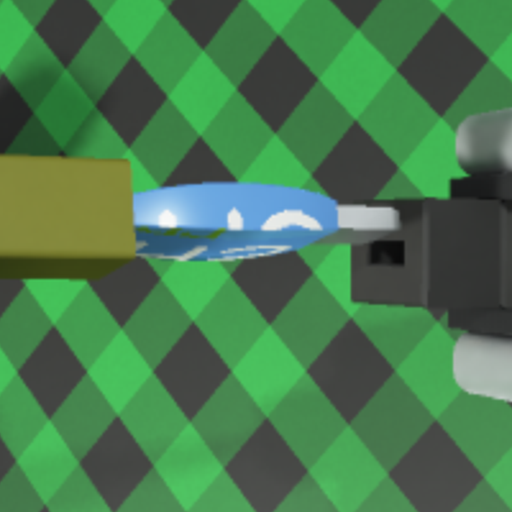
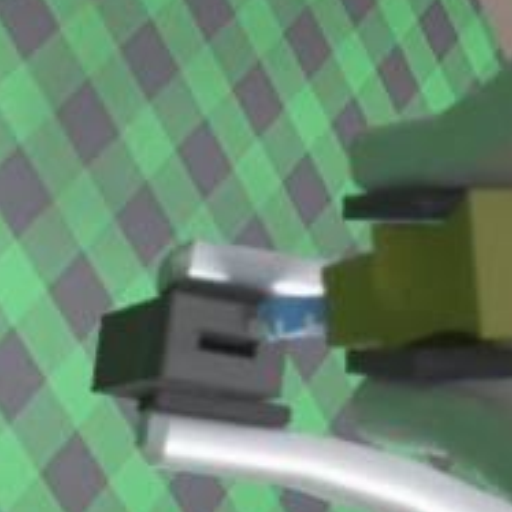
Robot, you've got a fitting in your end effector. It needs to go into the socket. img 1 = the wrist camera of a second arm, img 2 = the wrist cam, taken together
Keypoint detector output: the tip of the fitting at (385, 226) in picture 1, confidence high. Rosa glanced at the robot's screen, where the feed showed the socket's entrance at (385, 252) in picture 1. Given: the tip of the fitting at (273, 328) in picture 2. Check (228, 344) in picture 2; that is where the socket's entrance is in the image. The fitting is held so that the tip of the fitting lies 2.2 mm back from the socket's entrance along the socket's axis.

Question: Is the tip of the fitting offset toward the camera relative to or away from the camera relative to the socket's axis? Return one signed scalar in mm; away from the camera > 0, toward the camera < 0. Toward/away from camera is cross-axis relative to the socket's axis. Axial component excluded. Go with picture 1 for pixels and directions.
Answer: -4.0

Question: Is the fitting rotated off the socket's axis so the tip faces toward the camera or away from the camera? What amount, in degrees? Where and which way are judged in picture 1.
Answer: 0 deg

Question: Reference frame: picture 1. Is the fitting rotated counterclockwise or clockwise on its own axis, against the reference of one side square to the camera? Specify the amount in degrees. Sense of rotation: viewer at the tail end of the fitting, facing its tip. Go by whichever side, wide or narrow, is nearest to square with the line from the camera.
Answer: Counterclockwise, 13 deg

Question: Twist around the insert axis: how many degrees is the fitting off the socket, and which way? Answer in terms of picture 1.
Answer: 12°, counterclockwise

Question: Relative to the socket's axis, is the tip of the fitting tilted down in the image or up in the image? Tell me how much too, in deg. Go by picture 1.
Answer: 0 deg

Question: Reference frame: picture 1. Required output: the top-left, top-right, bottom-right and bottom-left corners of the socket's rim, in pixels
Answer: (367, 240), (403, 240), (403, 264), (367, 263)

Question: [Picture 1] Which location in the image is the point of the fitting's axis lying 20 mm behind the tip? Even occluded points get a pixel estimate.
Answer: (167, 222)

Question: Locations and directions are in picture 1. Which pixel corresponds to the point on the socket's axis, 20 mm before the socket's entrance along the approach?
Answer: (173, 249)

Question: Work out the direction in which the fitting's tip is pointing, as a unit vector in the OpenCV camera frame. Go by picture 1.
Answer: [0.89, 0.02, 0.45]

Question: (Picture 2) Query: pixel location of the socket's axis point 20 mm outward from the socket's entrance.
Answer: (299, 327)

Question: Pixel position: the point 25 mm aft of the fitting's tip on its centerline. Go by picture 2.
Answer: (370, 304)

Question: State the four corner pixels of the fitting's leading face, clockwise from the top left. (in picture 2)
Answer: (250, 322), (294, 320), (295, 334), (251, 337)

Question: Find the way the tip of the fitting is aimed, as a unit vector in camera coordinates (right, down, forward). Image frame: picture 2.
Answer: [-0.35, 0.13, 0.93]

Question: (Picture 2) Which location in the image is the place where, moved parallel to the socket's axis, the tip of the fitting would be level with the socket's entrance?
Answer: (265, 330)

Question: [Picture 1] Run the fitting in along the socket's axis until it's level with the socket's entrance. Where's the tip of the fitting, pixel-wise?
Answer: (408, 227)
